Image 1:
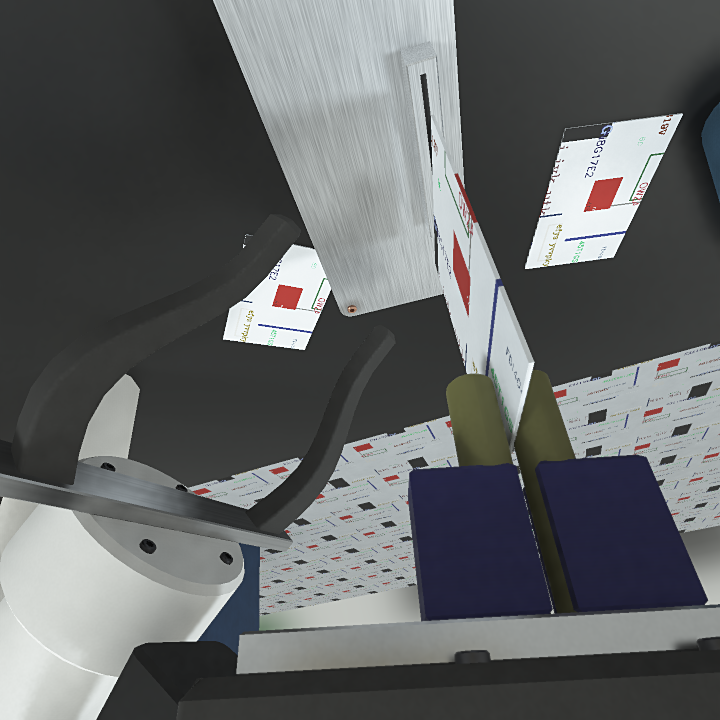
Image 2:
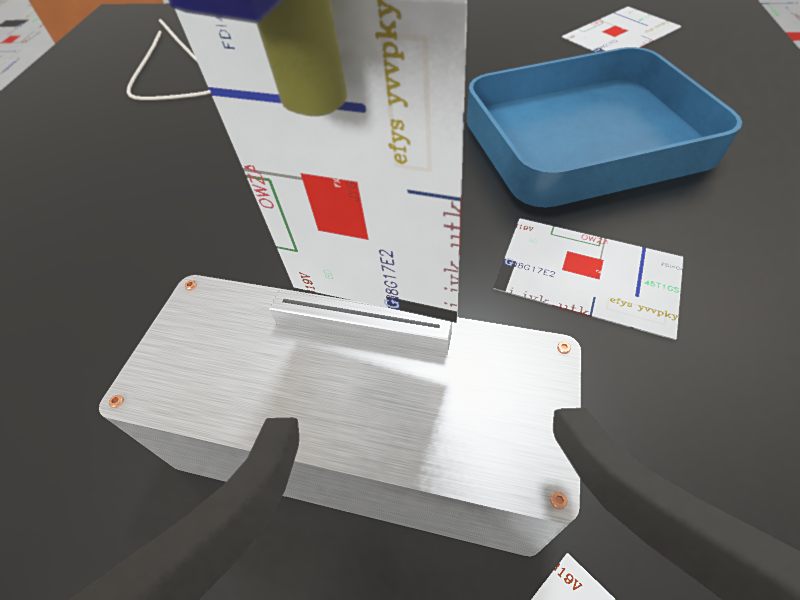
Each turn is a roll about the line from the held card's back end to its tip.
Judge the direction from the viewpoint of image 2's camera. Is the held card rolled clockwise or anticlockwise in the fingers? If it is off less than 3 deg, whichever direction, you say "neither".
Anticlockwise

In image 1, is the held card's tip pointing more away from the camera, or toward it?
Away

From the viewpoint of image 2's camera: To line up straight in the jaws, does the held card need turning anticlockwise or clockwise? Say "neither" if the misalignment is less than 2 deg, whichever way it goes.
Clockwise

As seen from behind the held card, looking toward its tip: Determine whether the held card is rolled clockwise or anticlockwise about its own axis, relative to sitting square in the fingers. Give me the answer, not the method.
Anticlockwise

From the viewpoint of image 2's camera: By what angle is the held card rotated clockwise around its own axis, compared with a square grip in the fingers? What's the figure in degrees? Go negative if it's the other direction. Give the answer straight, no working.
-5
